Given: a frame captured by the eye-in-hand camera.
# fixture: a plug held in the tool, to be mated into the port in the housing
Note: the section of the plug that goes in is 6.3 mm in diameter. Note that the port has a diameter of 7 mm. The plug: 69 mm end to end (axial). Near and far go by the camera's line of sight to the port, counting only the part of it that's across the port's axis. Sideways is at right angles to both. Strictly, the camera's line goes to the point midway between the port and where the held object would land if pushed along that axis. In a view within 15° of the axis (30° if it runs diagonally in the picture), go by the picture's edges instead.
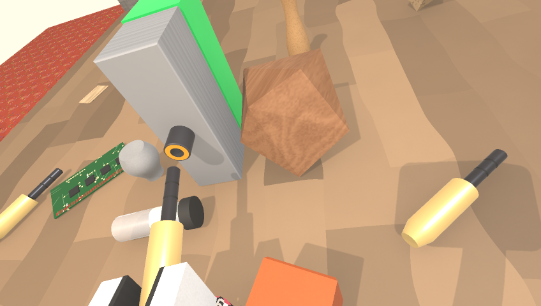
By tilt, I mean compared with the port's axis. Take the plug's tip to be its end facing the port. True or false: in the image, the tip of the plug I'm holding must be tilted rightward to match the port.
True

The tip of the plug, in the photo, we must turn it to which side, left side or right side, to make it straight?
right
